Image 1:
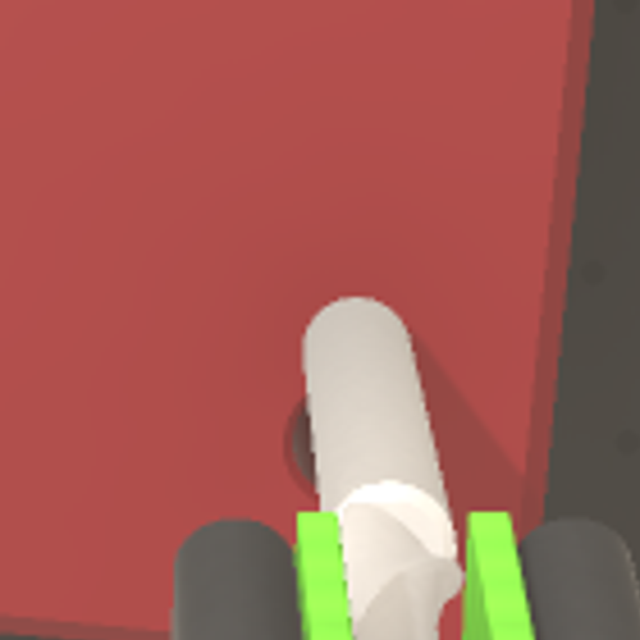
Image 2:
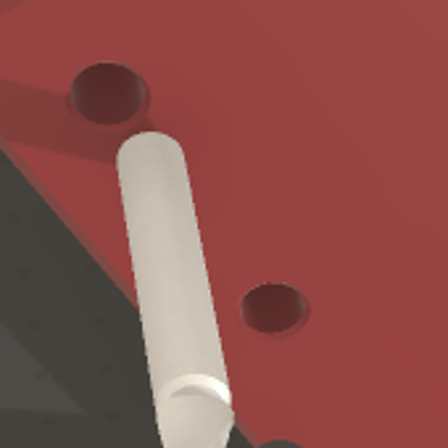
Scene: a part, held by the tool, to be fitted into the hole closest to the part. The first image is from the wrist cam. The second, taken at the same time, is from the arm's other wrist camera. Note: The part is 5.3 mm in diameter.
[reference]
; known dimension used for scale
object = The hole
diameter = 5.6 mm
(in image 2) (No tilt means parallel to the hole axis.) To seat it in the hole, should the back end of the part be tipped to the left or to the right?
left
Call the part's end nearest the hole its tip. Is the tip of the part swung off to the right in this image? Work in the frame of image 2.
No.
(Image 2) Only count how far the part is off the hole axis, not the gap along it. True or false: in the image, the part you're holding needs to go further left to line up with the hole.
True
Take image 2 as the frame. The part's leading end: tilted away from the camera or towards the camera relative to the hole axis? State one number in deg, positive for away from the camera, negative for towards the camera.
2
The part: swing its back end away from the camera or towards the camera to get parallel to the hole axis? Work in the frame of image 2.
Away
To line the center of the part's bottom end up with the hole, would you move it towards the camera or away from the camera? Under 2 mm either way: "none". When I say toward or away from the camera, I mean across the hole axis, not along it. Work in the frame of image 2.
Towards
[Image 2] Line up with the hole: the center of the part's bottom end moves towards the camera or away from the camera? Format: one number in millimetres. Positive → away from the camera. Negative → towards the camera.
-4.5
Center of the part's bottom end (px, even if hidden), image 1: (356, 348)
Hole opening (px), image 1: (349, 444)
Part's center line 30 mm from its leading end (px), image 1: (391, 549)
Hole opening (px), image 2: (107, 98)
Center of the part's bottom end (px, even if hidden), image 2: (149, 156)
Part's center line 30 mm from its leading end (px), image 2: (193, 405)
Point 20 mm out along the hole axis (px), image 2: (123, 261)
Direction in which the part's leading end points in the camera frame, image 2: [-0.22, -0.73, 0.65]
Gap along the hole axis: 1.7 mm
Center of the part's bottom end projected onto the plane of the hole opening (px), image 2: (148, 143)
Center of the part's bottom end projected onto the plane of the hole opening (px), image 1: (353, 339)
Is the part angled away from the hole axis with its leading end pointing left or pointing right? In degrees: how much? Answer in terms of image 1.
Right, 2°
